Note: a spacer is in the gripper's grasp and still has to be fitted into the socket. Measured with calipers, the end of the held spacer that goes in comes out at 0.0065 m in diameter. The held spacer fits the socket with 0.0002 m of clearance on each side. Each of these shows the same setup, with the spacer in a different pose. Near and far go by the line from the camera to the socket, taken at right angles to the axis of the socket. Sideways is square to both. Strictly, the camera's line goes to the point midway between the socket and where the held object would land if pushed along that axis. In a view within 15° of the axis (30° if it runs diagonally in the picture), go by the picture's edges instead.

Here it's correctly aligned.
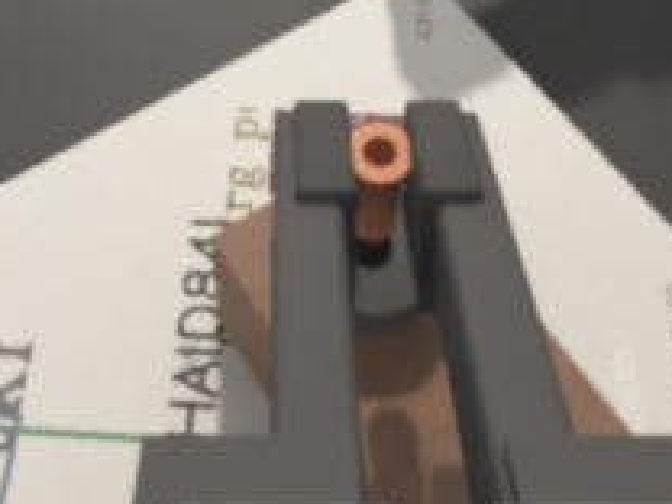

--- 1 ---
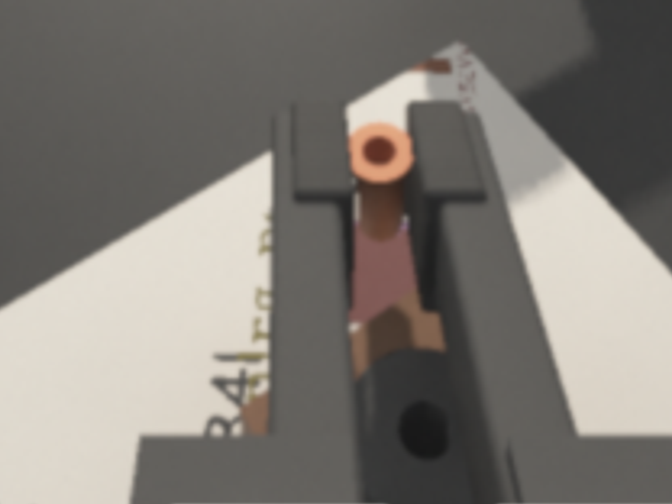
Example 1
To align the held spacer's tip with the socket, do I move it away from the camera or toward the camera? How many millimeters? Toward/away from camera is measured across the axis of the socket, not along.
toward, 25.0 mm
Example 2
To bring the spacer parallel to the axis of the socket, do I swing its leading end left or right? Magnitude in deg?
left, 4°
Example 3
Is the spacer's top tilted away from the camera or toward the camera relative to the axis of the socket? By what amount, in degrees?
away, 2°

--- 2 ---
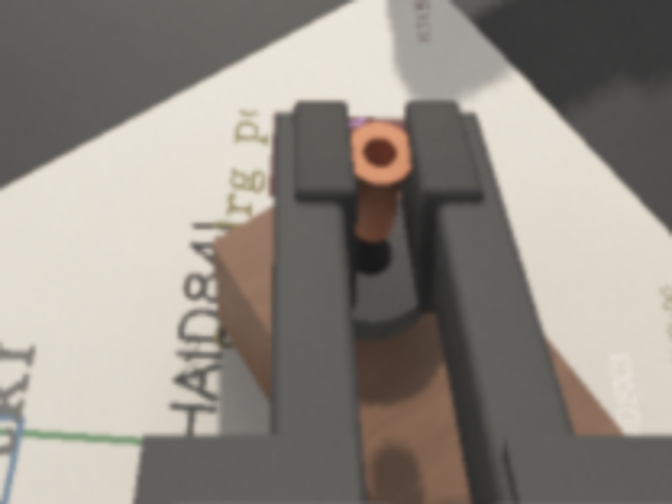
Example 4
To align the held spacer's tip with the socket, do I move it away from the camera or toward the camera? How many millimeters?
toward, 0.1 mm
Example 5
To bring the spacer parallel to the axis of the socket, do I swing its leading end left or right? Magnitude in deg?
0°
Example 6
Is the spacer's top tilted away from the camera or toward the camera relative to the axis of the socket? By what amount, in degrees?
0°

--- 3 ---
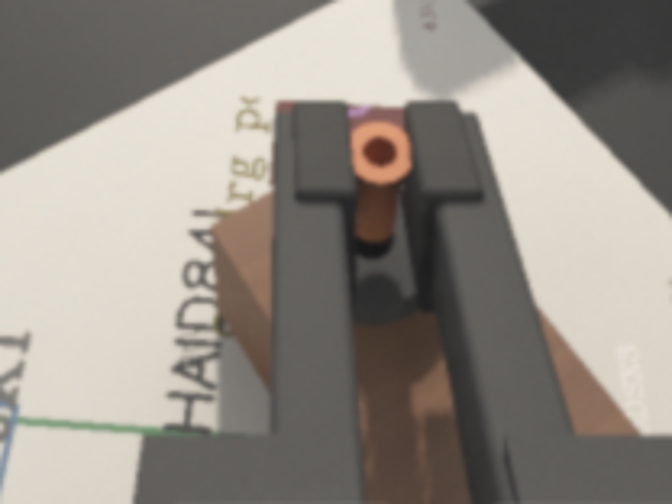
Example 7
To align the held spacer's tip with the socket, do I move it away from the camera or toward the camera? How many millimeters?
toward, 0.1 mm
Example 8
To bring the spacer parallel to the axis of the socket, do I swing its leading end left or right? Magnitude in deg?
0°
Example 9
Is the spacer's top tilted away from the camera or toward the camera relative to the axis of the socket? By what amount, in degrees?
0°

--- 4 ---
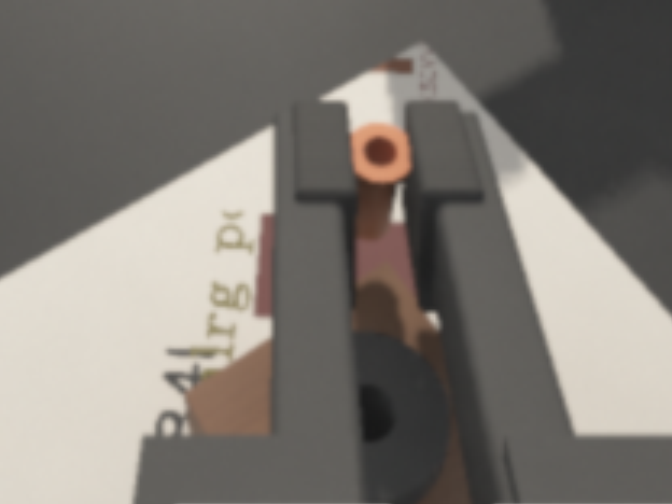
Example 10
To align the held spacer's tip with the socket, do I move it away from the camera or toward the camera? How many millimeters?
toward, 25.5 mm
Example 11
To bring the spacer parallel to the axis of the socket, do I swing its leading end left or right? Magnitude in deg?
right, 2°
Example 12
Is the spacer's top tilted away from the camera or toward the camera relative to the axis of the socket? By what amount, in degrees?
away, 1°

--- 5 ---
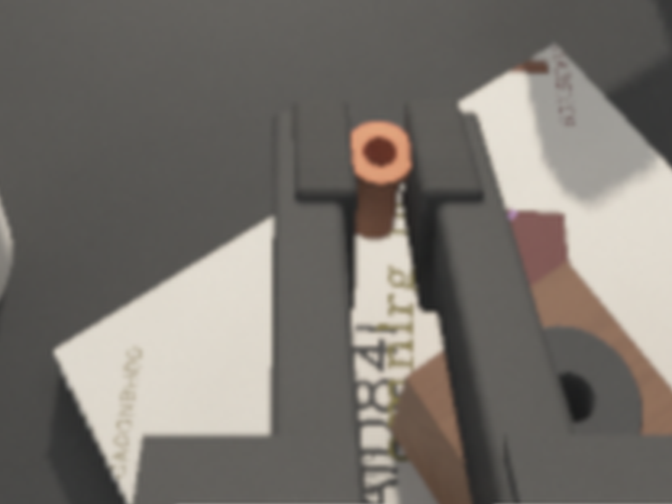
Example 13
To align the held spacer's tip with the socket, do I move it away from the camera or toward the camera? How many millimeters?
toward, 1.0 mm
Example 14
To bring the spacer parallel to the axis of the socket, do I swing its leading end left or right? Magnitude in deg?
left, 3°
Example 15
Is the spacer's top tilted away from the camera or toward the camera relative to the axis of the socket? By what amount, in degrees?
away, 3°

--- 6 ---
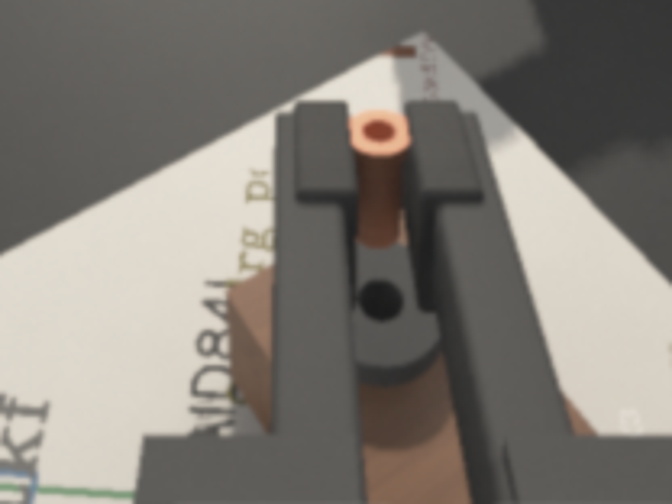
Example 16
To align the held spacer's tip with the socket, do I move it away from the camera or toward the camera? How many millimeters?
away, 1.5 mm
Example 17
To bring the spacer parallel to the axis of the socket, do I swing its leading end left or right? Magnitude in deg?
left, 3°
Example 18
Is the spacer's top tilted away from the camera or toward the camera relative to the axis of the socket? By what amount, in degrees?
away, 13°

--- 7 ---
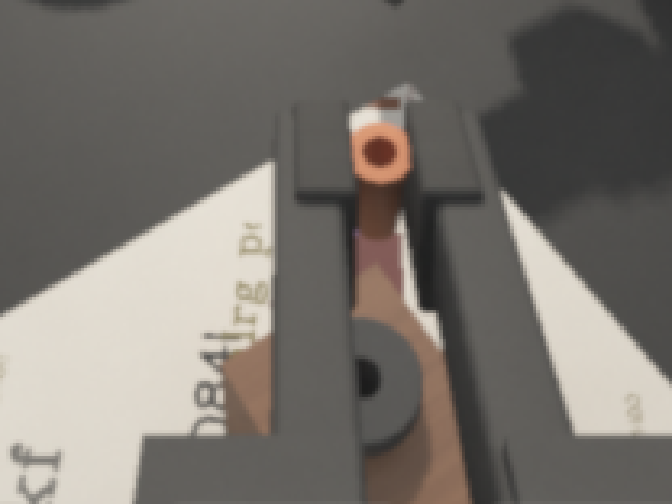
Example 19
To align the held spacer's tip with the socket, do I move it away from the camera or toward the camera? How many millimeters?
toward, 2.9 mm
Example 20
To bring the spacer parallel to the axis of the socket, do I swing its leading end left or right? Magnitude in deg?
left, 2°
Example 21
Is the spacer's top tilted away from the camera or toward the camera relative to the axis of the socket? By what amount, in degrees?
toward, 1°
